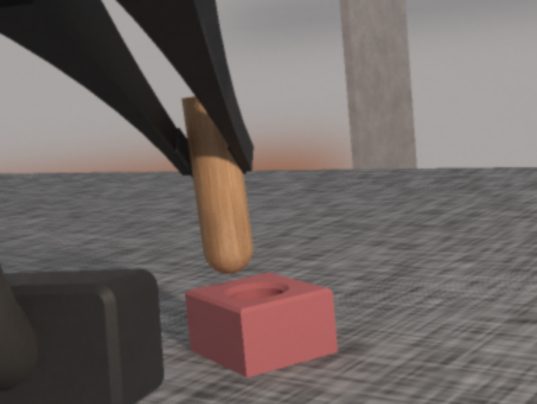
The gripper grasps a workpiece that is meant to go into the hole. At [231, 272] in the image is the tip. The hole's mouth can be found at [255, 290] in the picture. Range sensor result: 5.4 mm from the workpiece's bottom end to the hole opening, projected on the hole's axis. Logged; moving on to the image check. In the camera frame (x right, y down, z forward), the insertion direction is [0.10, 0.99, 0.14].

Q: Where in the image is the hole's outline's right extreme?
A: [283, 287]
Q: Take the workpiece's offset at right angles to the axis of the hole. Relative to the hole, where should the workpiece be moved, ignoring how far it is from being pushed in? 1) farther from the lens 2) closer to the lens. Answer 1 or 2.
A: 2
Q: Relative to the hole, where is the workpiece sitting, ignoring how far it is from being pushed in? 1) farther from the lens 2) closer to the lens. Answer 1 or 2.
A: 1
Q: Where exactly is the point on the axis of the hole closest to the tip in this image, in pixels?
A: [254, 273]
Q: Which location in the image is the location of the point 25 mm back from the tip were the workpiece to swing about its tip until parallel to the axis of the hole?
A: [223, 196]
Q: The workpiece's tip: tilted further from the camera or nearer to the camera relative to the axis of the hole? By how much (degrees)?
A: 1° nearer
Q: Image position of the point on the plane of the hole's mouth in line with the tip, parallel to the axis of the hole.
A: [233, 289]
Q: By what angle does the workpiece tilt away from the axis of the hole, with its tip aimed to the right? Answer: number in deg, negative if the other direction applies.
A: 2
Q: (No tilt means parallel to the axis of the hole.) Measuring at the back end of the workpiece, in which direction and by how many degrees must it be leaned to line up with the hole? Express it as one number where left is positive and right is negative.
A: -2°
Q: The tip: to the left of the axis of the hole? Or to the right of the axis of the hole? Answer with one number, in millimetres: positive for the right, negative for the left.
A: -7.2
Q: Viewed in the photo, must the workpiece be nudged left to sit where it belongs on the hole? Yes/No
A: No
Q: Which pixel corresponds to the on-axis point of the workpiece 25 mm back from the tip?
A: [220, 196]
